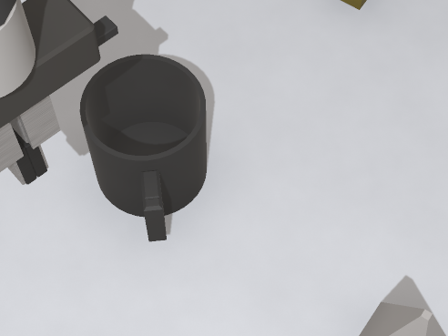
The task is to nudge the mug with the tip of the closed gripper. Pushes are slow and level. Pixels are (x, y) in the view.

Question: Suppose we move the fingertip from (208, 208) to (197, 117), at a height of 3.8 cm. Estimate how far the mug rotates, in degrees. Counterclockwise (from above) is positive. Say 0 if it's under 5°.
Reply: 43

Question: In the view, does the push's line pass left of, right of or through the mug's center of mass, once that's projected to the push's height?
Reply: Right of it

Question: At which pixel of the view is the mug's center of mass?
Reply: (149, 151)
